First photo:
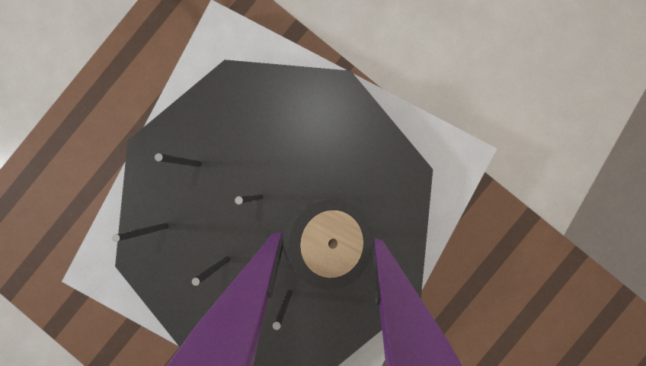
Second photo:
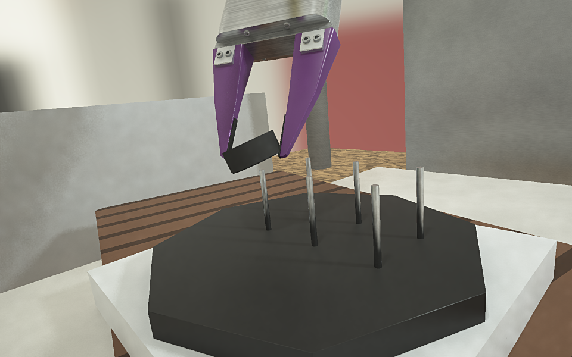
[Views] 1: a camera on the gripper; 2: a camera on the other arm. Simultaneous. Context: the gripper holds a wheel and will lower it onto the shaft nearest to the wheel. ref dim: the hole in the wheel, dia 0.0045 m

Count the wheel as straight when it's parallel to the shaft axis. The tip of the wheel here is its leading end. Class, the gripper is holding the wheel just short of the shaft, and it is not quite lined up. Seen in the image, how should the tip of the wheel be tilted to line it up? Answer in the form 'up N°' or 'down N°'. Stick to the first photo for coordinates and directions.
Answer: up 3°
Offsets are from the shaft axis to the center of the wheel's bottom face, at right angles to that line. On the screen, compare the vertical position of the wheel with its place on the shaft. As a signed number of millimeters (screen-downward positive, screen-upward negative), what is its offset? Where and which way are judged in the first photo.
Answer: -3.6 mm
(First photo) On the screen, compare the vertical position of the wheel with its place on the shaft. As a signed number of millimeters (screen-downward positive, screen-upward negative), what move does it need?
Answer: +3.6 mm
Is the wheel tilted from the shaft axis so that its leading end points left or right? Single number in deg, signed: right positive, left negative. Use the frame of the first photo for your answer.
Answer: -19
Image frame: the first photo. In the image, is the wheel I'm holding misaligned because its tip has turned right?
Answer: No
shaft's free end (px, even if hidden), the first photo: (320, 244)
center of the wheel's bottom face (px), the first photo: (321, 239)
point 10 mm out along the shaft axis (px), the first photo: (319, 248)
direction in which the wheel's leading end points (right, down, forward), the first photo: [-0.31, 0.06, 0.95]
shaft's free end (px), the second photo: (261, 169)
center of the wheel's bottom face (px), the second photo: (257, 162)
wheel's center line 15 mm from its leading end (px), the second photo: (248, 142)
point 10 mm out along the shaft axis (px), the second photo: (260, 156)
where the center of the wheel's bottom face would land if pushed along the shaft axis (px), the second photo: (258, 170)
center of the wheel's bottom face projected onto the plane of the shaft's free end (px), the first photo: (322, 236)
